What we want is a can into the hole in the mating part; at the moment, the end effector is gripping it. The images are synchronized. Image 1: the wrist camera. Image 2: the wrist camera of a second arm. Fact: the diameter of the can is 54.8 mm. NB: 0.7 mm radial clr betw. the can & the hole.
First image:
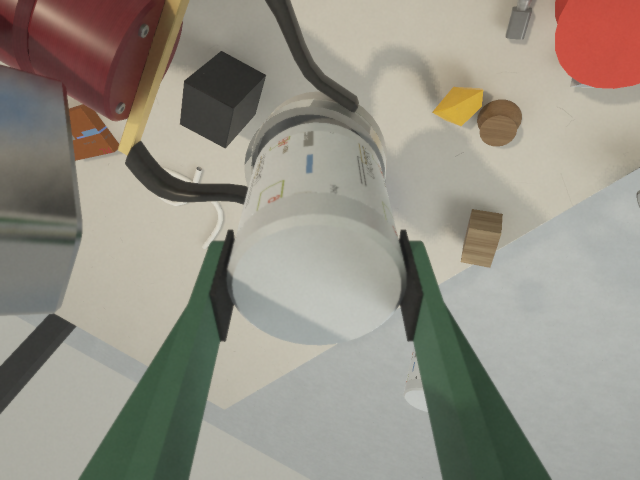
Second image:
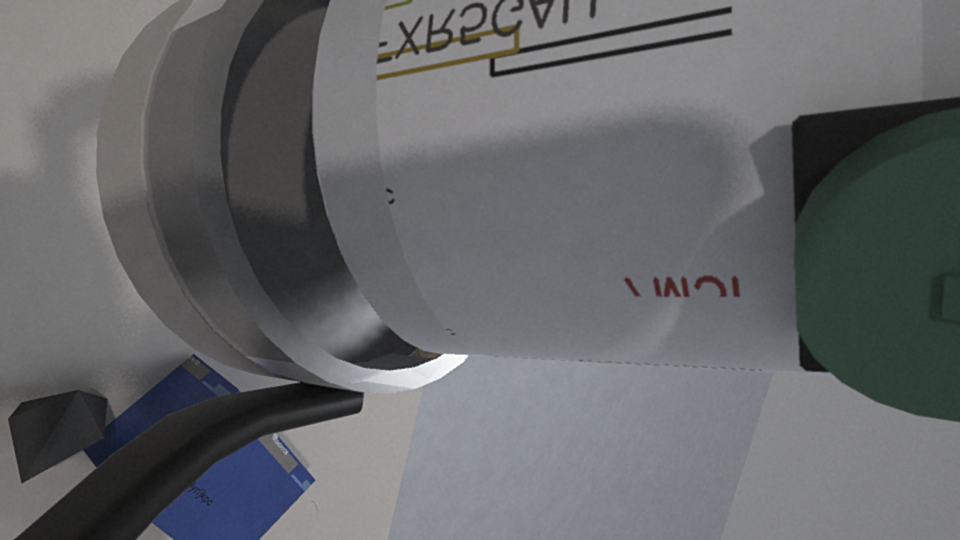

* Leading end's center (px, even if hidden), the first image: x=317, y=182
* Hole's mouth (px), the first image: x=313, y=178
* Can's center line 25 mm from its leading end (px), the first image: x=317, y=216
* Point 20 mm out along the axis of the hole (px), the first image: x=305, y=200
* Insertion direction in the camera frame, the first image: [0.15, -0.55, 0.82]
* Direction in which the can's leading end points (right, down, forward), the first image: [0.00, -0.62, 0.79]
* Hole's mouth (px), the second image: x=405, y=171
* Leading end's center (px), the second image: x=440, y=155
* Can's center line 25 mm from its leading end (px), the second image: x=616, y=134
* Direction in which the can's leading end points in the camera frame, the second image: [-0.88, 0.01, 0.47]
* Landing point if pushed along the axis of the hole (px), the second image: x=414, y=159
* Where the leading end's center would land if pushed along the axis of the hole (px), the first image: x=319, y=177
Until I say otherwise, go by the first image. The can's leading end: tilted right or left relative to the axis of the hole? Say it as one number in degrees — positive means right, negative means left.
-10
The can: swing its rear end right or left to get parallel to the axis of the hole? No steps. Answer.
Left
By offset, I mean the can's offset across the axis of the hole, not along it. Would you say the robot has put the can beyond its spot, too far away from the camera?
No
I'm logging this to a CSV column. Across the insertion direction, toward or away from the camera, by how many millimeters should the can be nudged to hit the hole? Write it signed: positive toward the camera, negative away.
-1.5
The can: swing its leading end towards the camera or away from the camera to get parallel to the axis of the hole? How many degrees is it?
1° away
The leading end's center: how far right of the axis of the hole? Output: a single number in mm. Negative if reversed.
2.3
